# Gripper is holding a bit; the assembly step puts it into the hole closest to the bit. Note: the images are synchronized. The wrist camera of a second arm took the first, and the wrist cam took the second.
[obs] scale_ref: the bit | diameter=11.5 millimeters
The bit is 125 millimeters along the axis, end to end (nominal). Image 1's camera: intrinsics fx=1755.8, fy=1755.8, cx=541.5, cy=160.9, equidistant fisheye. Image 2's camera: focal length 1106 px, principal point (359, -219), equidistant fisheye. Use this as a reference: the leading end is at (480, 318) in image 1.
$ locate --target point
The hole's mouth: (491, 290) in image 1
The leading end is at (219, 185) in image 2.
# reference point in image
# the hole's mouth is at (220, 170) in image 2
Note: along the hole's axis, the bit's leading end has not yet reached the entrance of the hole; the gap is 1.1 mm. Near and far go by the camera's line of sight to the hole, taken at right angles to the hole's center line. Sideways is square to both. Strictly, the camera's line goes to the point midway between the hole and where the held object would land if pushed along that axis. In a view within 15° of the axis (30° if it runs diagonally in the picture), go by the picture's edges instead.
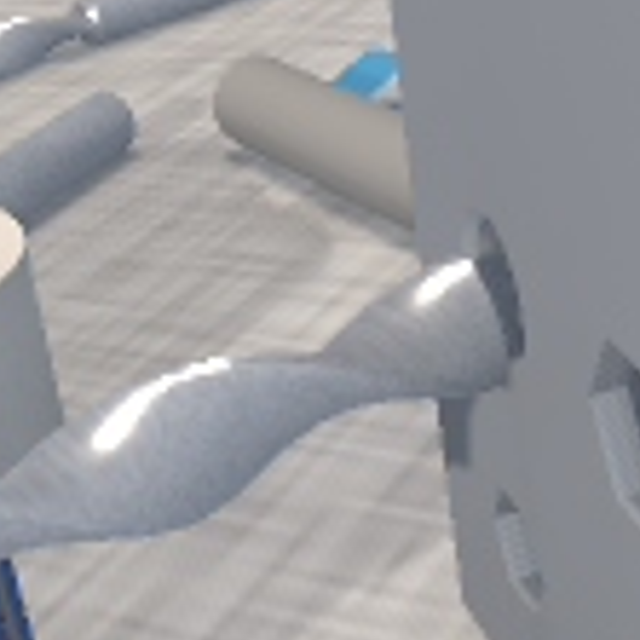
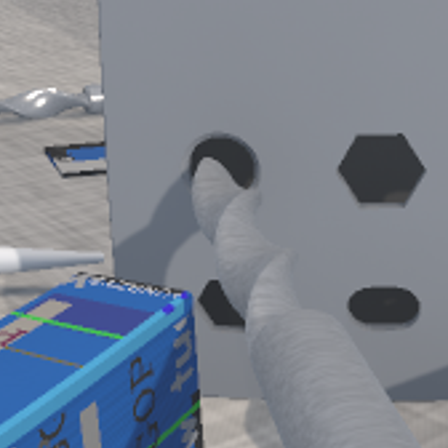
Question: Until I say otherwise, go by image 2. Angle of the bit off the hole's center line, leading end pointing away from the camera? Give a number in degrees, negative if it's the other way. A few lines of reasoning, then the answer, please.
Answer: Leading end at (219, 185)
50 mm back along its center line: (270, 291)
If it were straight, that would be at (154, 297)
The difference has a component of 55.2 px nearer to the camera
At about 6.77 px/mm, that's 55.2 / 6.77 = 8.2 mm
Its back end leans asin(8.2 / 50) = 9° that way, so its leading end points further from the camera
So: 9

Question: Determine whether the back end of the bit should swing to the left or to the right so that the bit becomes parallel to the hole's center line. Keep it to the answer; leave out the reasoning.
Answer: left

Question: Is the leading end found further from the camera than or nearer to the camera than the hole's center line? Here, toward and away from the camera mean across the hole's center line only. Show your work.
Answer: Image 2: leading end at (219, 185), hole at (220, 170)
Image 1: leading end at (480, 318), hole at (491, 290)
Let g be the gap along the axis, d the offset away from image 2's camera, and s the offset to the right in image 2
s ≈ 1.2 mm
In image 2 it looks 2.3 mm out along the axis: 0.34 g + 0.94 d - 0.01 s = 2.3
In image 1 it looks 1.4 mm out along the axis: 0.96 g + 0.24 d - 0.15 s = 1.4
Solving: g = 1.1 mm, d = 2.0 mm
So: further
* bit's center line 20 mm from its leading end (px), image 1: (275, 406)
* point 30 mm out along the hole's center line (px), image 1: (133, 379)
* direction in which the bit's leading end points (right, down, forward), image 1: [0.77, -0.29, 0.57]
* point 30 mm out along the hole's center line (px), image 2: (185, 228)
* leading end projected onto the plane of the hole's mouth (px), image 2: (220, 183)
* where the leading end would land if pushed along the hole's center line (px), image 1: (493, 315)
